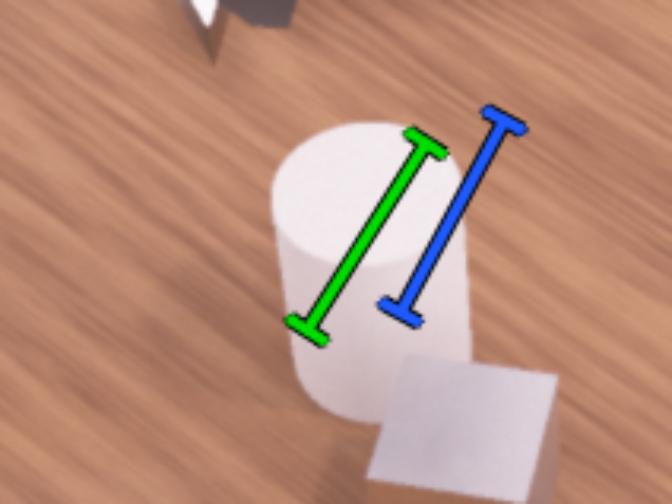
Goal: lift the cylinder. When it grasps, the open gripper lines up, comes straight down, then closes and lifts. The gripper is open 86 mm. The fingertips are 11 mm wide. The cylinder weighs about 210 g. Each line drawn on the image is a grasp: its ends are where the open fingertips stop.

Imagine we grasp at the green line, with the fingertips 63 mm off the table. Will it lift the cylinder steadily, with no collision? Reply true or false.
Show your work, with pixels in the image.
Open fingertips: [307, 330] and [426, 143]
Way in: clear.
The fingers overlap it by 19 mm from their tips.
Width at the pads: 59 mm
Once gripped, the pads press on it head-on.
Weight: about 210 g
Center of mass: [375, 275], 1 mm horizontally from the middle of where it's gripped
The pads can hold that.
Answer: true
